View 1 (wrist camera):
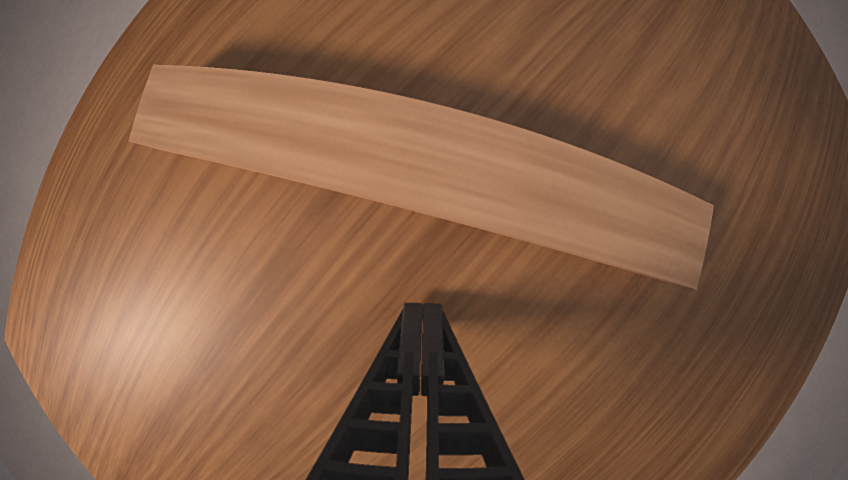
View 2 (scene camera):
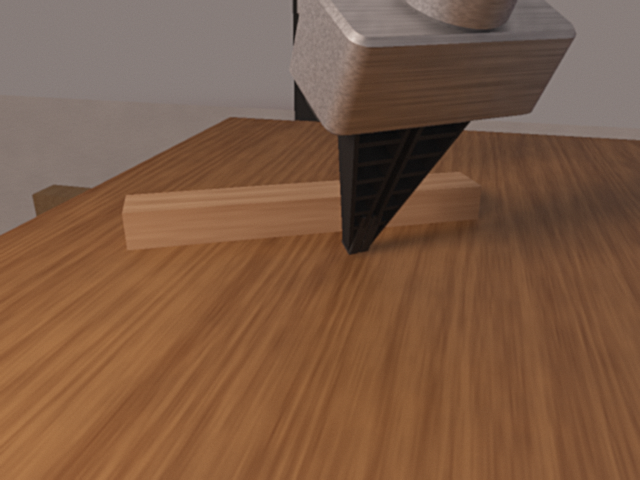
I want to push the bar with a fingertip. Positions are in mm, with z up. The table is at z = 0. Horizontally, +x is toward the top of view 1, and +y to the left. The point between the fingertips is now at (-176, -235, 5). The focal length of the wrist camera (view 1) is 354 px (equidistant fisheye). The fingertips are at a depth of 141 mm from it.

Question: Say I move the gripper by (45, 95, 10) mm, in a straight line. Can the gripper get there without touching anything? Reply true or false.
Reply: true

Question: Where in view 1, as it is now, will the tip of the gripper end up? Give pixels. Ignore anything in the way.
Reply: (199, 206)

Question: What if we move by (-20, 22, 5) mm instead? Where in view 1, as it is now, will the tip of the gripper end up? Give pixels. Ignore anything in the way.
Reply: (367, 363)

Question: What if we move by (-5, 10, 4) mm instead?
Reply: (398, 328)
